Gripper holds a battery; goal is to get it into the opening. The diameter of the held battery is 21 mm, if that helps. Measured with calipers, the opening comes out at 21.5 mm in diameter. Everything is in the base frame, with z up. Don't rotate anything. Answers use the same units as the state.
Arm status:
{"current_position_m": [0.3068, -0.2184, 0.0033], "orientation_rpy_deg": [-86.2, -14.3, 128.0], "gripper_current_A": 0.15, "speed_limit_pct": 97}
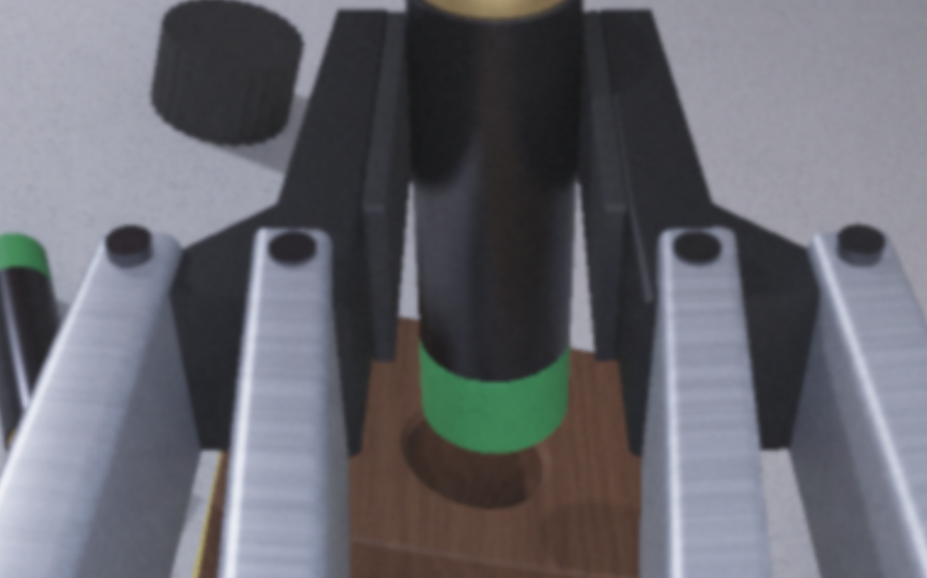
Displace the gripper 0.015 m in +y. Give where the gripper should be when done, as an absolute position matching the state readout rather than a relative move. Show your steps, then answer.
Now at [0.3068, -0.2184, 0.0033]
Move by [0.0000, 0.0150, 0.0000]
x: 0.3068 + 0.0000 = 0.3068
y: -0.2184 + 0.0150 = -0.2034
z: 0.0033 + 0.0000 = 0.0033
Final answer: [0.3068, -0.2034, 0.0033]
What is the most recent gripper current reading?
0.15 A
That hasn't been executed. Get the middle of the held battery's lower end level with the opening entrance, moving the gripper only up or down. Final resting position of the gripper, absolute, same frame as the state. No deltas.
[0.3068, -0.2184, -0.0113]
